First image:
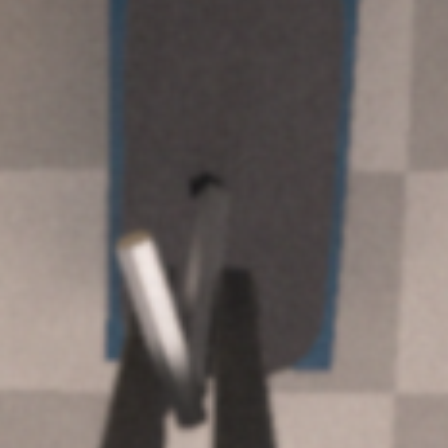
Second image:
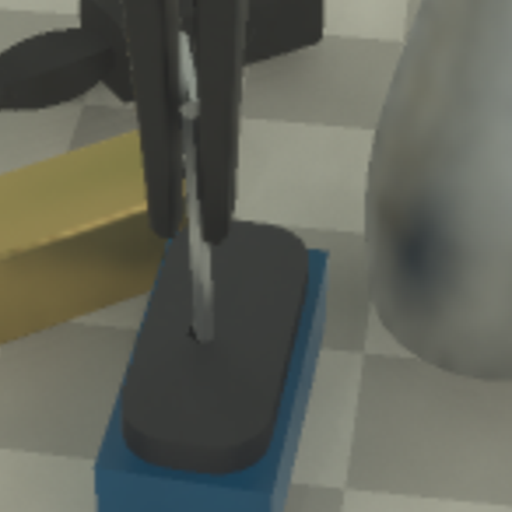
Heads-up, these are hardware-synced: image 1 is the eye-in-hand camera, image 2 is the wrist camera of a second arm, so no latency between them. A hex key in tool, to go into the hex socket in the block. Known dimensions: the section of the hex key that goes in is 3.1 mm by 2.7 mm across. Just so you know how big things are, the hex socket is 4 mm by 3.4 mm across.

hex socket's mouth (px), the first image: (205,188)
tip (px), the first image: (213,197)
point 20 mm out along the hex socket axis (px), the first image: (202,272)
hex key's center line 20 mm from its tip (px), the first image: (203,281)
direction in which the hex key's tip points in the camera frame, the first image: [0.17, -0.48, 0.86]
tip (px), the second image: (205,336)
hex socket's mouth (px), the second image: (200,332)
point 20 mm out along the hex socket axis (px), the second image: (199,231)
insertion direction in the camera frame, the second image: [0.05, 0.75, 0.66]
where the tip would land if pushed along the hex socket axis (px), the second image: (205,337)
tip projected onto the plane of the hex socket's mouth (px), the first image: (213,196)

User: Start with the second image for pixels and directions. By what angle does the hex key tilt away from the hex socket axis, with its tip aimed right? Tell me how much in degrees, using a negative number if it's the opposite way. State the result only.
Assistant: +2

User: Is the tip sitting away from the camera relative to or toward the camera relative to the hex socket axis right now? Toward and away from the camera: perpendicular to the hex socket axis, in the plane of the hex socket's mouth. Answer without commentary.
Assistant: toward

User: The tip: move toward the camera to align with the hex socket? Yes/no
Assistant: no

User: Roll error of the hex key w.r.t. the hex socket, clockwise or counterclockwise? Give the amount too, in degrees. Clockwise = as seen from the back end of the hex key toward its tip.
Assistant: Hard to tell from this view: probably between 6° counterclockwise and 39° counterclockwise. I'd look again from closer, or from another side.

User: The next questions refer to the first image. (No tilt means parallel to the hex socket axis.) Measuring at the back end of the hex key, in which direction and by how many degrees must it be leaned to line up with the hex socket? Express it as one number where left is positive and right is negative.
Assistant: -2°

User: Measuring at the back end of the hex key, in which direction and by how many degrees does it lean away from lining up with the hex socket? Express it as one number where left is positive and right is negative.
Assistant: +2°

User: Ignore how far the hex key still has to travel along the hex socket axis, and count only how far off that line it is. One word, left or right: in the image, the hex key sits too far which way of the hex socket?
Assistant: right

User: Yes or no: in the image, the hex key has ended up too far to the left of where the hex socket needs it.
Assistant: No
